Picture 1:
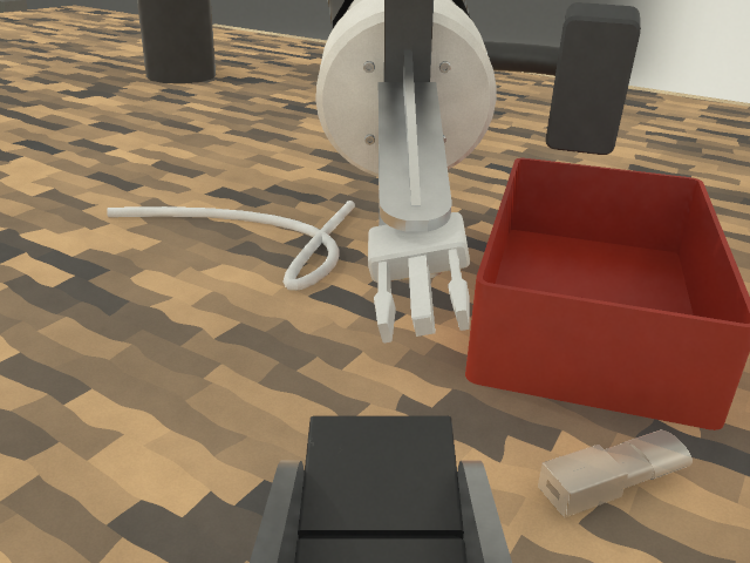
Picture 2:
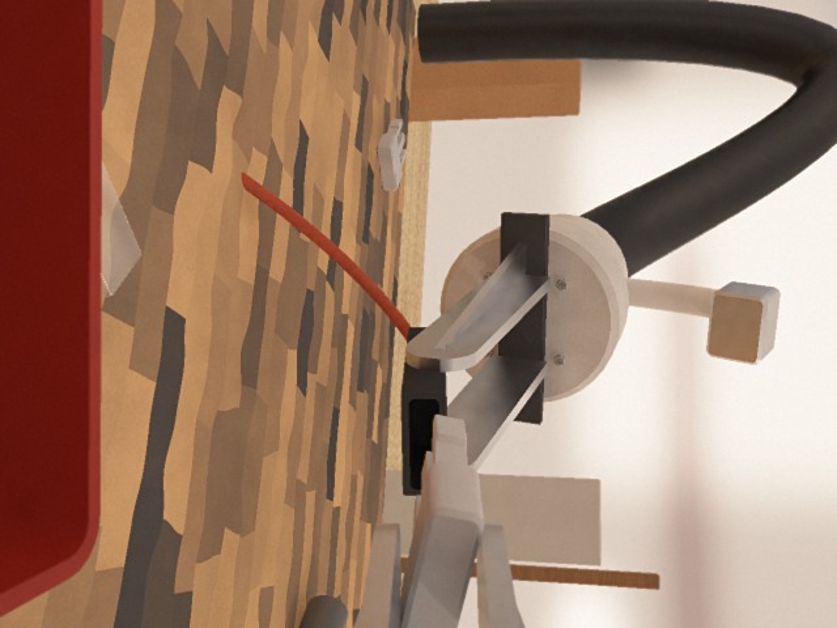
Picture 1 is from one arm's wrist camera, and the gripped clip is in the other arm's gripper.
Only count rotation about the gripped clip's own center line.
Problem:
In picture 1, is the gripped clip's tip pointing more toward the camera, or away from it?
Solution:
toward
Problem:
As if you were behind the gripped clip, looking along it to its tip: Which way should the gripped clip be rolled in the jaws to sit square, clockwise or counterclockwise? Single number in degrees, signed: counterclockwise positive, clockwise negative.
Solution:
12.4
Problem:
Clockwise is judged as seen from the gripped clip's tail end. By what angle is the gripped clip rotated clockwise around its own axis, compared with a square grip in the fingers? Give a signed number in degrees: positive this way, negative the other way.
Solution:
12.4
